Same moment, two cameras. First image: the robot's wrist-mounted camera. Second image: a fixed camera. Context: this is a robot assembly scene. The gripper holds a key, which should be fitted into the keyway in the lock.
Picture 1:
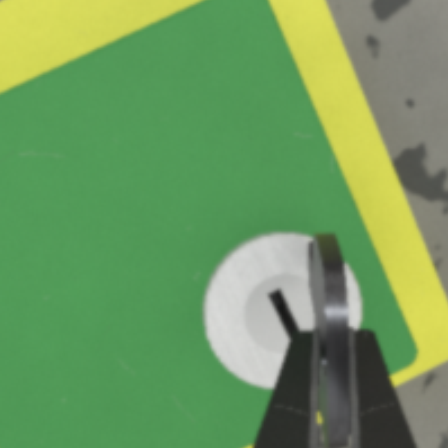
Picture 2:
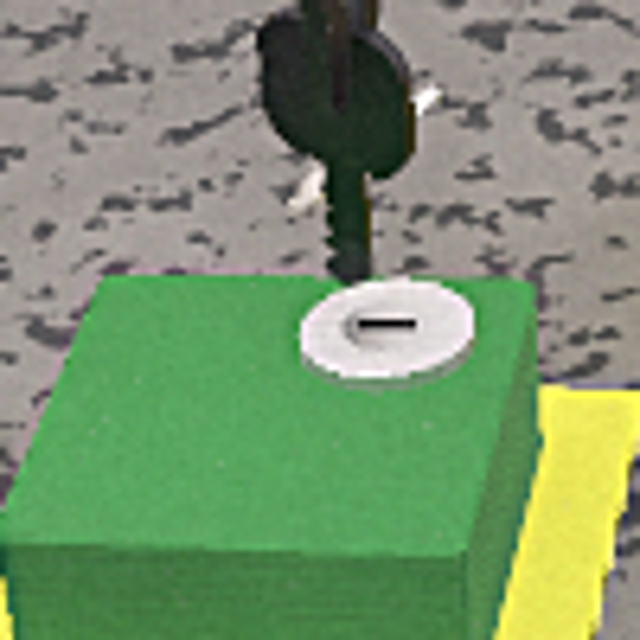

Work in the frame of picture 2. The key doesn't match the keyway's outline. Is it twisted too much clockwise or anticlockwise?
clockwise

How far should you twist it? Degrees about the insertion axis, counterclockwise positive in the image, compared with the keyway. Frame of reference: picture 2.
+22

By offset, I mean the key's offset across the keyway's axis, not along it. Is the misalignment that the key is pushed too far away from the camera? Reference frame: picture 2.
Yes

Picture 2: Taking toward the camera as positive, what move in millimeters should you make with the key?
10.0 mm

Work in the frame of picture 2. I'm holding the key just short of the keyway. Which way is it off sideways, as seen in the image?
Left.

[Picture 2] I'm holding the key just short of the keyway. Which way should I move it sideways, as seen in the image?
Right.

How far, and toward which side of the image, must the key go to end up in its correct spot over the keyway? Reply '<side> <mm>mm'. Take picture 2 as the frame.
right 5.5mm

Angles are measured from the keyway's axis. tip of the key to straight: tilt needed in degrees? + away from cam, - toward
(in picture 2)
-9°

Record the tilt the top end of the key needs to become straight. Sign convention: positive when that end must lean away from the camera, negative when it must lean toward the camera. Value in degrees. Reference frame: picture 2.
9°
